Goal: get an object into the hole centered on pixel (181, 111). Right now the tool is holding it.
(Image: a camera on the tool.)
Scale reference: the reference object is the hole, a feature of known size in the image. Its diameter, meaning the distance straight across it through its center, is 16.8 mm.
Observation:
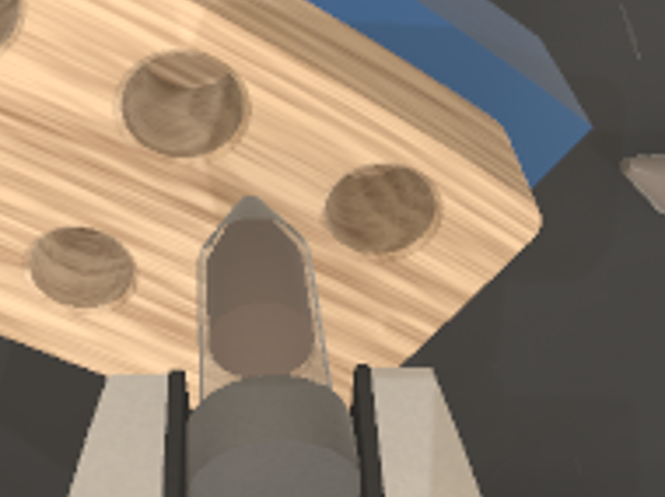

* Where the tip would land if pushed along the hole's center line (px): (249, 201)
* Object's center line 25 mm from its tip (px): (259, 321)

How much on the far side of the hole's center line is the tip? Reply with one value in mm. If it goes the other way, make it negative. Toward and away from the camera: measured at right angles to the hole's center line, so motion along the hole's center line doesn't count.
14.7

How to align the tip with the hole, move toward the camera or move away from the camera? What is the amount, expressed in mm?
14.7 mm toward

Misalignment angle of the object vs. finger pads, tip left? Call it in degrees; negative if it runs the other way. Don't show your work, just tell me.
3
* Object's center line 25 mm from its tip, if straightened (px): (249, 323)
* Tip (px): (249, 205)

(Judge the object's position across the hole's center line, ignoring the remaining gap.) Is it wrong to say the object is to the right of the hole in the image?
No
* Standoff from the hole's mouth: 1.2 mm

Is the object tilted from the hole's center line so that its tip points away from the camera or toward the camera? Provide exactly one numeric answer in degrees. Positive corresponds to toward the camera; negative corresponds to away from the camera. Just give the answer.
-1

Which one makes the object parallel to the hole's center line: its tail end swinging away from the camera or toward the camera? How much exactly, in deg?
1° away

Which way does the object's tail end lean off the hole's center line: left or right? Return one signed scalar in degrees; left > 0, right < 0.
-3
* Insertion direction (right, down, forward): [-0.03, -0.77, 0.63]
